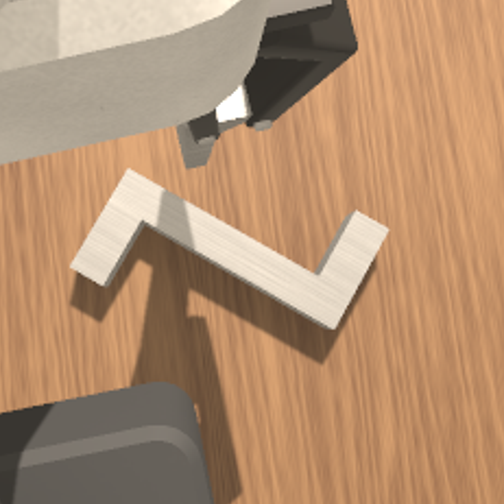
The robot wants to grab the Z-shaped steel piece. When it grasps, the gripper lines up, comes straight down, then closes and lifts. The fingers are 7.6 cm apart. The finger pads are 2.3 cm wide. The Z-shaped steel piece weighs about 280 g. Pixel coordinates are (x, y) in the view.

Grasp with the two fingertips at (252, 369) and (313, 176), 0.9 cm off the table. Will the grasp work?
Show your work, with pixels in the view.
Way in: clear.
The fingers overlap it by 0.8 cm from their tips.
Width at the pads: 1.7 cm
Once gripped, the pads press on it head-on.
Weight: about 280 g
Center of mass: (228, 249), 2.3 cm horizontally from the middle of where it's gripped
The pads can hold that.
Answer: Yes
